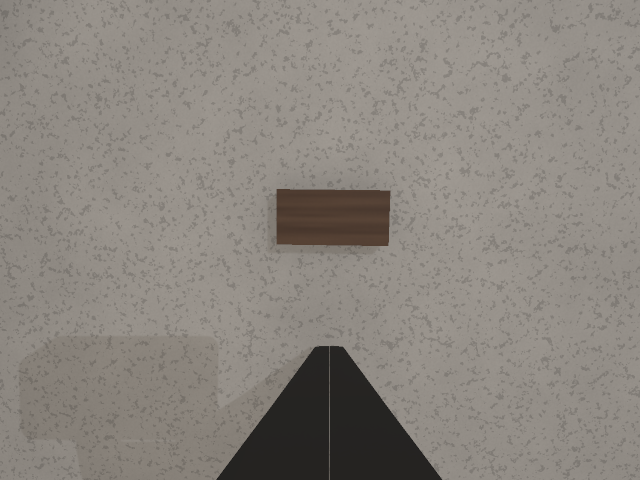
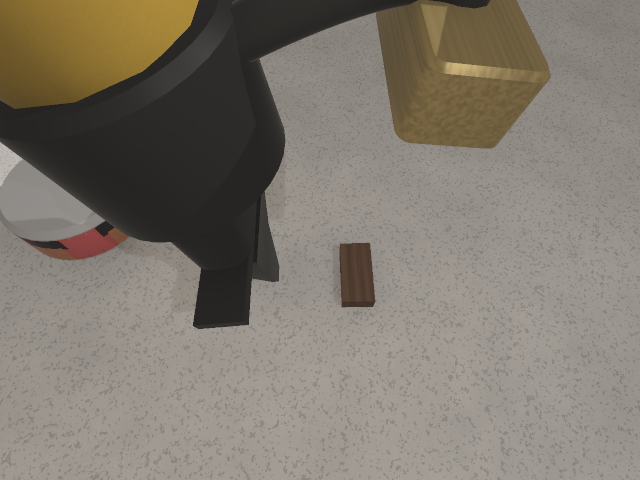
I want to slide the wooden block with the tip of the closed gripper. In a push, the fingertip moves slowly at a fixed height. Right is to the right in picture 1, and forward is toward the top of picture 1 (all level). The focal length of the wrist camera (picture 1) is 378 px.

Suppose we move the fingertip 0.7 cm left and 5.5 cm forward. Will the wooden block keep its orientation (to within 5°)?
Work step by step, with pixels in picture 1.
The push goes from (329, 349) to (310, 208).
In picture 1, it goes mostly up.
The center of mass is at (332, 216).
The push's line passes left of the center of mass.
Pushing up, left of the center of mass, turns it clockwise.
Answer: No.

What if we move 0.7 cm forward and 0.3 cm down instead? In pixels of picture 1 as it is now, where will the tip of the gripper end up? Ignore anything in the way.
(329, 330)
